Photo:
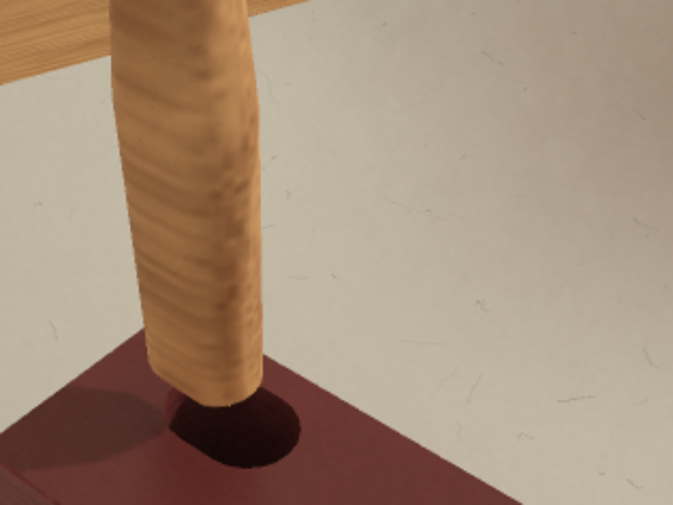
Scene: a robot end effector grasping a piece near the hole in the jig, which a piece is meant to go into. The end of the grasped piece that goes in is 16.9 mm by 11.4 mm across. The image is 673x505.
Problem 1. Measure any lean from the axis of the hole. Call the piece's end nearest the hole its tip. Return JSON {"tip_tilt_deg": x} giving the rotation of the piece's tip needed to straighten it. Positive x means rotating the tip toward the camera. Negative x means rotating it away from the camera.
{"tip_tilt_deg": 5}
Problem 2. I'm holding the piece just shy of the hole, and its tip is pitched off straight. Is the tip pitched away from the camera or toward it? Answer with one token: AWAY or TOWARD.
AWAY
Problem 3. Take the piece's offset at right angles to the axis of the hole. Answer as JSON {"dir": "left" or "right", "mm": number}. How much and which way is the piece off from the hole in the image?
{"dir": "left", "mm": 3.4}
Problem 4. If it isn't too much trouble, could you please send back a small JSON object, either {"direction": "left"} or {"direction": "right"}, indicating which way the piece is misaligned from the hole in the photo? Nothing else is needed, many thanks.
{"direction": "left"}
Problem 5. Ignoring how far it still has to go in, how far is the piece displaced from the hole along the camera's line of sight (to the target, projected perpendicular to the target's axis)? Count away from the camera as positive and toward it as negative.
+1.9 mm
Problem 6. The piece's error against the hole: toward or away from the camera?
Away
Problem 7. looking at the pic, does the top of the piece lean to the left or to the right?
left
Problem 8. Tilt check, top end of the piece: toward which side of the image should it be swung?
Right
